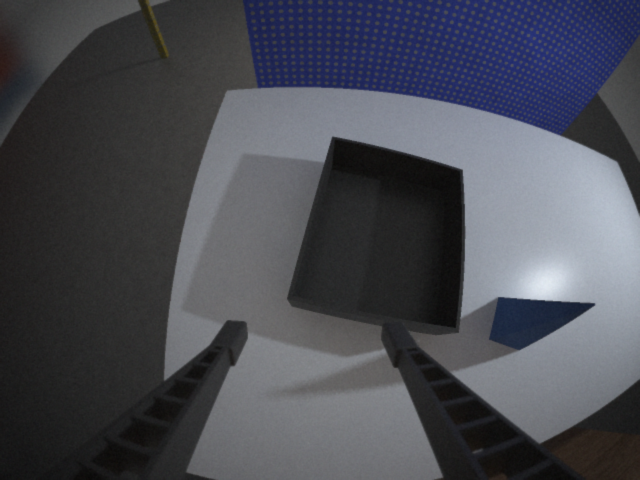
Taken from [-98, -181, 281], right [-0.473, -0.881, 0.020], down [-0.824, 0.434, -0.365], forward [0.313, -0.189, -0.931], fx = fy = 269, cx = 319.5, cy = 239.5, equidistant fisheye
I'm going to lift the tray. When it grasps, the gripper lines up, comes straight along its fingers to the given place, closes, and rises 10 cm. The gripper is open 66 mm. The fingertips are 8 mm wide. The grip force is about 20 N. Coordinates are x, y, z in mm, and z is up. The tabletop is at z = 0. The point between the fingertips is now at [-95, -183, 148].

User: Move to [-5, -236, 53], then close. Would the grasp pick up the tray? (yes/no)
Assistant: no

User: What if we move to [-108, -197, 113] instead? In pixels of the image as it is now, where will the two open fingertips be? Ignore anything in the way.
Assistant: [290, 342] and [396, 340]

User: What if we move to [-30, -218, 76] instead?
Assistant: [275, 242] and [356, 243]

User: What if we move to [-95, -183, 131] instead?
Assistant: [255, 331] and [373, 332]

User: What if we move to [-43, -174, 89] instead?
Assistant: [228, 275] and [315, 277]

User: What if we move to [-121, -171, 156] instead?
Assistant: [246, 390] and [390, 391]

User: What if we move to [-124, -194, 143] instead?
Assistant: [295, 372] and [422, 366]

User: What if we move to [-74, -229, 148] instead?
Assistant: [311, 254] and [430, 254]

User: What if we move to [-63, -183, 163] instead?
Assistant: [213, 266] and [354, 269]
